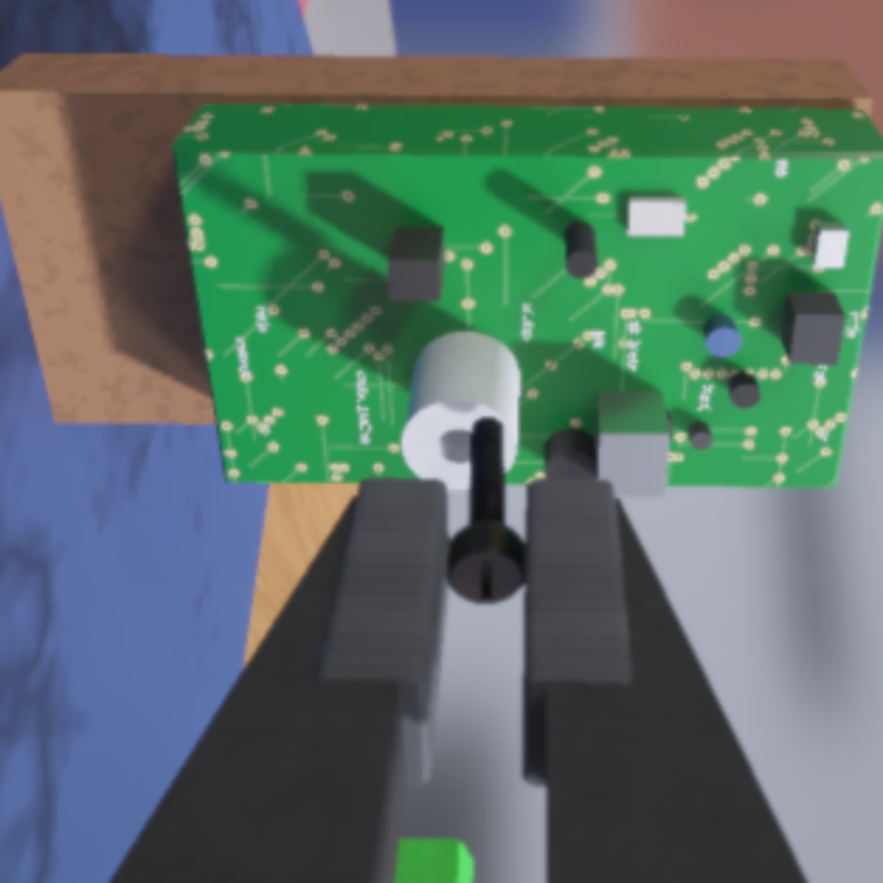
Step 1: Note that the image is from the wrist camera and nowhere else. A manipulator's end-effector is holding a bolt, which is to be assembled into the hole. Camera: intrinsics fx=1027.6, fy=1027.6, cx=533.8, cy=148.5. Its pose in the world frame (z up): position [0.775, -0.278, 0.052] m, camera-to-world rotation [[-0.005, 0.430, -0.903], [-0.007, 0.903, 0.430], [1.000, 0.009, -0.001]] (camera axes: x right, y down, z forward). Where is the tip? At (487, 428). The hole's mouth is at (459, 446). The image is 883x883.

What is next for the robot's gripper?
Tilt the bolt's tail end 2° to the left, pivoting on its tip. Shift the bolt 3.1 mm to the left and 4.9 mm further from the camera. Then slide it straight in.

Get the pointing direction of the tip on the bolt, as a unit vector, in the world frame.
[-1.00, 0.00, -0.04]

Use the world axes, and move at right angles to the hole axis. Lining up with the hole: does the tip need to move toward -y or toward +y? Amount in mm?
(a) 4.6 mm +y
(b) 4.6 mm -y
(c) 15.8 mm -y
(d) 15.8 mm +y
a

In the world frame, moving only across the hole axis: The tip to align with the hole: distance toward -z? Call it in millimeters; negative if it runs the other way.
+3.5

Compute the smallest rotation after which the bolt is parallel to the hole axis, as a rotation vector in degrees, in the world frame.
[0, 2, 0]
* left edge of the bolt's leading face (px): (470, 427)
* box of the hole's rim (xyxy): [436, 428, 481, 463]
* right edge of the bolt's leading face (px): (505, 429)
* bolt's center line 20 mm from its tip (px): (486, 568)
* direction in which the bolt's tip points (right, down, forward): [-0.04, -0.43, 0.90]
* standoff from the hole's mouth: 2.2 mm
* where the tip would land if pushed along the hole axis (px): (488, 415)
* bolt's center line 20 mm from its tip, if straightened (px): (478, 569)
